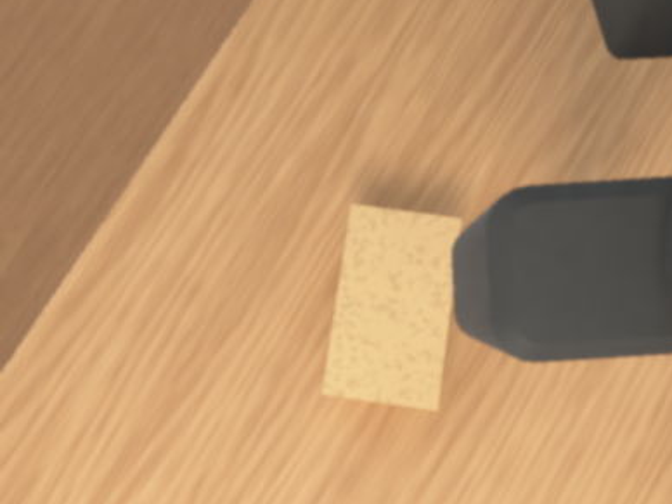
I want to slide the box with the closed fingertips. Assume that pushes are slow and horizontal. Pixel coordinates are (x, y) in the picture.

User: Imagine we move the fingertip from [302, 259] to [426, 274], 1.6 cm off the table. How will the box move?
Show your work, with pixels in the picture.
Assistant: In the picture, it goes mostly right.
The center of mass is at [393, 309].
The push's line passes above the center of mass.
Pushing right, above the center of mass, turns it clockwise.
Answer: It slides, and turns clockwise by about 40° (seen from above).
